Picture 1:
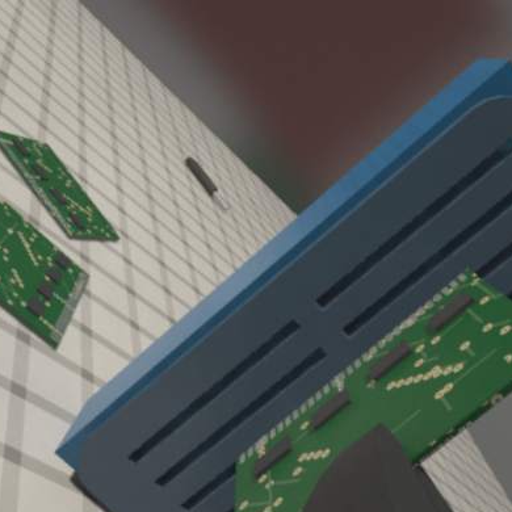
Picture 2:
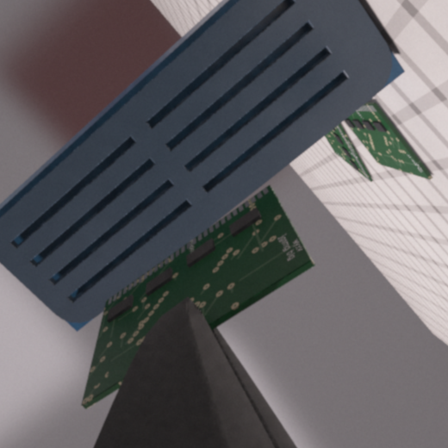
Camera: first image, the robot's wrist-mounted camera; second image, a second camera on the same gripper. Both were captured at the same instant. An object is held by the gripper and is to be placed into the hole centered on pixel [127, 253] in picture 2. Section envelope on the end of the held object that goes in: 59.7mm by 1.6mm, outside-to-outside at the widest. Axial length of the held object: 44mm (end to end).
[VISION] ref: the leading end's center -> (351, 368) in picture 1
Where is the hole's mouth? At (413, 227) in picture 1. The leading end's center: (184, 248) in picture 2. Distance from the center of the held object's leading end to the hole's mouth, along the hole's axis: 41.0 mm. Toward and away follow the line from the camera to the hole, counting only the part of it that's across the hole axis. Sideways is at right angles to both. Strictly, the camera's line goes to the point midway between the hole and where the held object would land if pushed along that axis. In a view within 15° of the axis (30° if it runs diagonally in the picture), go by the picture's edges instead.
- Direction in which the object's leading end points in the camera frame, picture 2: [0.07, -0.40, 0.92]
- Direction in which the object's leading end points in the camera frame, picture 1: [-0.08, -0.28, 0.96]
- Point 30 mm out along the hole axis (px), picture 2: (126, 289)
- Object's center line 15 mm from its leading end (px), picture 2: (185, 273)
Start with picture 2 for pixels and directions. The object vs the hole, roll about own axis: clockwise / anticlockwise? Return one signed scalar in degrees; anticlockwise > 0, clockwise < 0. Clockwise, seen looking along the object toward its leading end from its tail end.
-1
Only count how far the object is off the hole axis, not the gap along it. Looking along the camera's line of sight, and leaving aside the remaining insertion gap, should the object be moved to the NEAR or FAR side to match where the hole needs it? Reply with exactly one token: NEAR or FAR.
FAR
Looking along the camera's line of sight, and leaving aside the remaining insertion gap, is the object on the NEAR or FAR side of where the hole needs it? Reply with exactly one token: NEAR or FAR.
NEAR
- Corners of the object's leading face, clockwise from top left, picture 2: (108, 298), (266, 186), (269, 190), (112, 302)
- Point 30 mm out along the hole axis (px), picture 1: (434, 260)
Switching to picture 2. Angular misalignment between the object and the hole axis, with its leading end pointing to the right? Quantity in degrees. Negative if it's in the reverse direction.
+5
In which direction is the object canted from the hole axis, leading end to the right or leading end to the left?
Right
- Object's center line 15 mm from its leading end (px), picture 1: (363, 397)
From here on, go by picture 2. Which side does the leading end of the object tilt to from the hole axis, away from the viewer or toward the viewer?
Toward
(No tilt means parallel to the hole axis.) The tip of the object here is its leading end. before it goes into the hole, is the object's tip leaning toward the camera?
yes
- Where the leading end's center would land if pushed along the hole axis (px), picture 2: (173, 205)
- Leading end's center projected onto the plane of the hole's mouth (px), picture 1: (341, 302)
